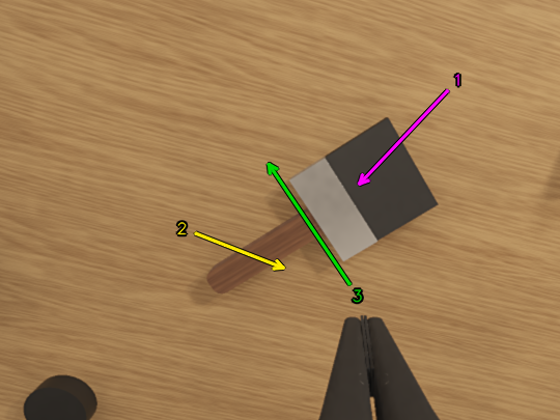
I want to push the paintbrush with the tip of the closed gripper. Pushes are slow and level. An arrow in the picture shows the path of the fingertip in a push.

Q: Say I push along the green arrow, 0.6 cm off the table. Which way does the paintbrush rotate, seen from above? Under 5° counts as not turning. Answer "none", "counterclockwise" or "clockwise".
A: clockwise
